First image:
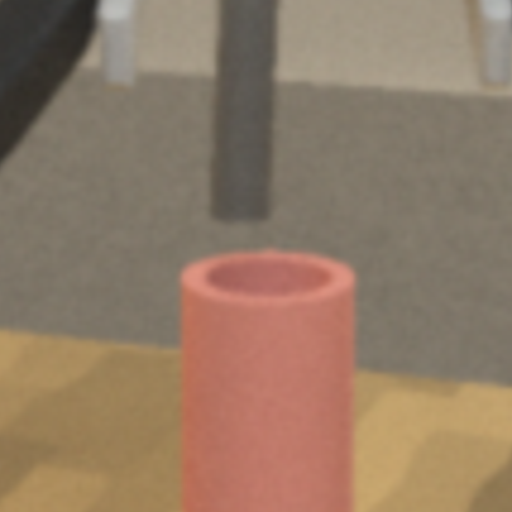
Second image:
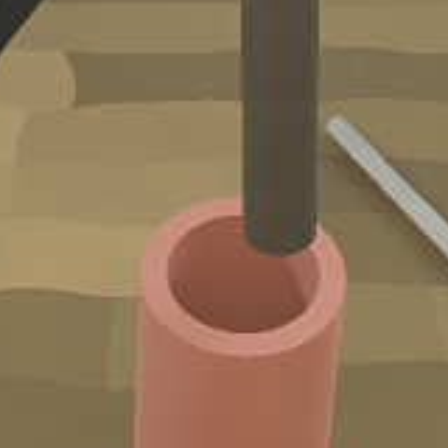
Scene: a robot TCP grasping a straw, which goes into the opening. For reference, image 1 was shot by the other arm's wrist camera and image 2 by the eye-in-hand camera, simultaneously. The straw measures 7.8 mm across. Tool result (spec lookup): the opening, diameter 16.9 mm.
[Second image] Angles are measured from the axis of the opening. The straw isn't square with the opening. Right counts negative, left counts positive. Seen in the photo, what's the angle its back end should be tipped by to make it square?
-3.7°
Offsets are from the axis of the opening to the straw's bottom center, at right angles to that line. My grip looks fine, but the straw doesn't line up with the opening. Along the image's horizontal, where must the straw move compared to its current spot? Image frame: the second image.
To the left of it.
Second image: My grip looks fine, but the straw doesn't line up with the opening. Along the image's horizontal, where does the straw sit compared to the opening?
To the right of it.
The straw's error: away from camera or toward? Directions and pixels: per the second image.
Toward the camera.
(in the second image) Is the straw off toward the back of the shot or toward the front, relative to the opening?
Toward the front
